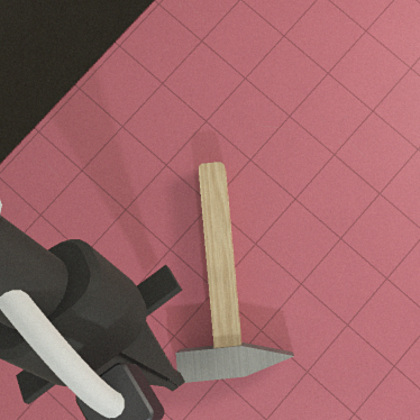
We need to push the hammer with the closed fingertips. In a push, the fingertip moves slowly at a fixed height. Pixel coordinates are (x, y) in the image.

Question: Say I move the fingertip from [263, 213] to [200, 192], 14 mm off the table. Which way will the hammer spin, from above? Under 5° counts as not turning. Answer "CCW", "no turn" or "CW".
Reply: CCW
